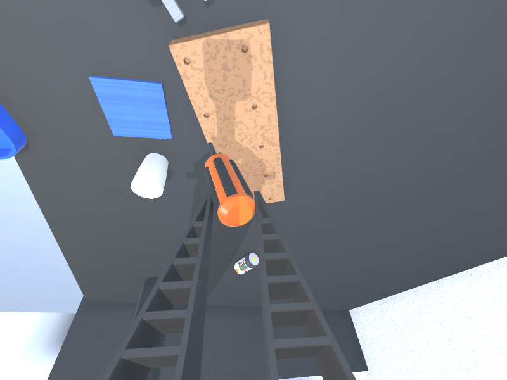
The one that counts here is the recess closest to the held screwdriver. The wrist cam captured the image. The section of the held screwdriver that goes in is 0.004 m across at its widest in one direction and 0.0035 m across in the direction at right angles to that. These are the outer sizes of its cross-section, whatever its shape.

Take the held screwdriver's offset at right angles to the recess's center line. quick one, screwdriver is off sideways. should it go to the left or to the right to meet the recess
to the left
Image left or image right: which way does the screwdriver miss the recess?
Image right
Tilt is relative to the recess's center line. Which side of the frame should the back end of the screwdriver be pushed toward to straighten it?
Left
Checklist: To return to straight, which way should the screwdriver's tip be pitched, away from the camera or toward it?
The tip should be pitched 16° toward the camera.
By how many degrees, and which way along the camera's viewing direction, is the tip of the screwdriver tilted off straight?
16° away from the camera
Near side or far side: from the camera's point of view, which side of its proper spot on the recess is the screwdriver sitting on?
Far side
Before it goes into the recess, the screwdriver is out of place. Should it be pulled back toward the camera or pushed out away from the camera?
Pulled back
